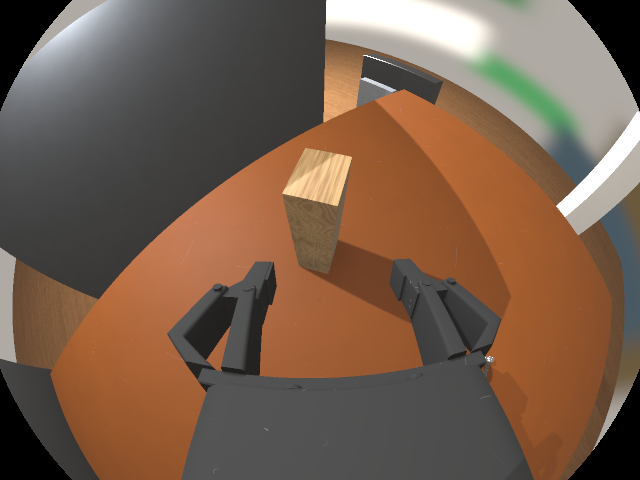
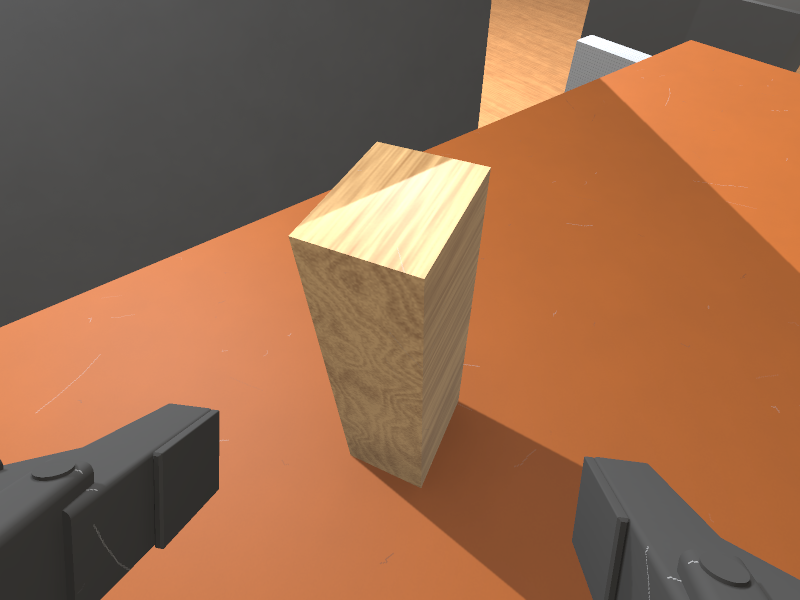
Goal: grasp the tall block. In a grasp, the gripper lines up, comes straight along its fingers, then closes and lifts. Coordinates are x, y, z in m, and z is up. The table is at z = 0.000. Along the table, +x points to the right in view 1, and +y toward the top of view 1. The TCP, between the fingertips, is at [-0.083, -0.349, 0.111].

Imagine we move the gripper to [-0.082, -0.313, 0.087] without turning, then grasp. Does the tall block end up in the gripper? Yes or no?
No

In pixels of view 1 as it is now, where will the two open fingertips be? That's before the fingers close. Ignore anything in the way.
[286, 238] and [375, 237]
